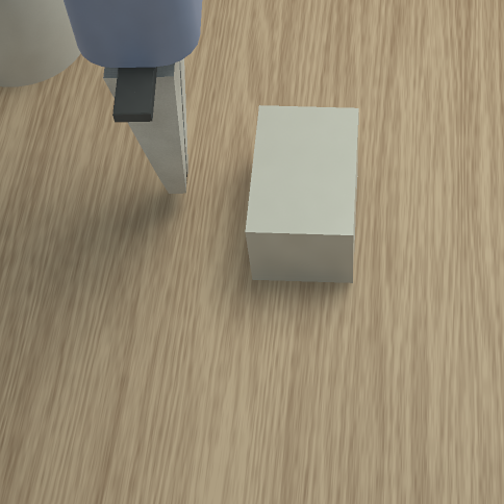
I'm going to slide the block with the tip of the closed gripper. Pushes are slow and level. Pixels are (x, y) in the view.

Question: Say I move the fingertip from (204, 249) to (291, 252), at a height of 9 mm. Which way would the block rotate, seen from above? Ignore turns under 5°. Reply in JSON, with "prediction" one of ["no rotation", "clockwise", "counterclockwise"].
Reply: {"prediction": "counterclockwise"}

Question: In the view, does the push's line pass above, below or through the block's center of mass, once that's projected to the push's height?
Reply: Below it

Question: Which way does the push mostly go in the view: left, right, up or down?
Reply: right
